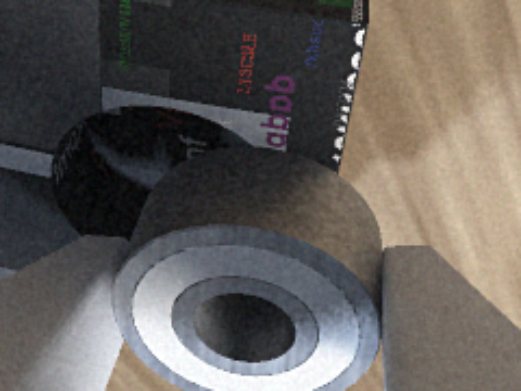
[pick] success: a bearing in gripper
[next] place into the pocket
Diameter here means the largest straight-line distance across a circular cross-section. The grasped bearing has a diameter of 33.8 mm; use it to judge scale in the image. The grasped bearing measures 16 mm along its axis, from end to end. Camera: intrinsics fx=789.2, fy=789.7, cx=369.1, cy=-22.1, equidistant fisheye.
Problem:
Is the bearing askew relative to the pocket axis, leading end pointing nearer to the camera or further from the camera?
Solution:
Further

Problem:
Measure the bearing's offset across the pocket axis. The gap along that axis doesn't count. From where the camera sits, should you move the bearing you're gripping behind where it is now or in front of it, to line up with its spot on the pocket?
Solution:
In front

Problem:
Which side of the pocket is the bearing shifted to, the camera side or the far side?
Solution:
The far side, 2 mm.

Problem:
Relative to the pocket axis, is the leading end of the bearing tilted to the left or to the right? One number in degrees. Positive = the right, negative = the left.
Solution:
+2

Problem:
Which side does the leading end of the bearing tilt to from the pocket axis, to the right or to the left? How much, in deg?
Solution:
Right, 2°

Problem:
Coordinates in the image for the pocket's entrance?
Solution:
[167, 203]

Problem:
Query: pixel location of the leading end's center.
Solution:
[260, 245]

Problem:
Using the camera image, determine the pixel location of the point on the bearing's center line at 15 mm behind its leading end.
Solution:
[245, 323]

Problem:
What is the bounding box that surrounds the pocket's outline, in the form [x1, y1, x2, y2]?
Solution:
[50, 105, 290, 281]

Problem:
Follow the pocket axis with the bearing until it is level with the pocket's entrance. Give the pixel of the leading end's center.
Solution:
[261, 235]
